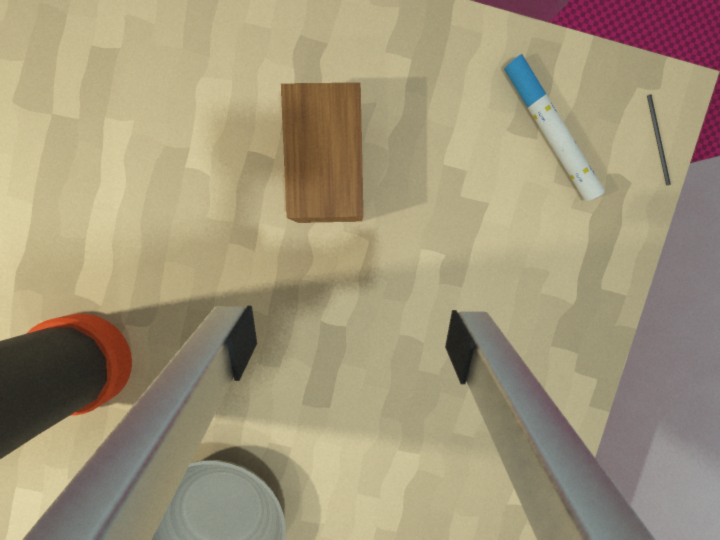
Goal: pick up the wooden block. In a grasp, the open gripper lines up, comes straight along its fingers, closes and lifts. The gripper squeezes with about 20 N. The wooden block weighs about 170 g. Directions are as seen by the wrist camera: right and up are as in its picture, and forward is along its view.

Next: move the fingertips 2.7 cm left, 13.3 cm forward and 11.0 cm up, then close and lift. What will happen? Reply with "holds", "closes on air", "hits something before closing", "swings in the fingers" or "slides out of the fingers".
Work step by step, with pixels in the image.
Open fingertips: [280, 157] and [365, 159]
Their height above the table: 3.3 cm
Way in: clear.
The fingers overlap it by 1.8 cm from their tips.
Width at the pads: 5.9 cm
Once gripped, the pads press on it head-on.
Weight: about 170 g
Center of mass: [326, 160]
The pads can hold that.
Answer: holds
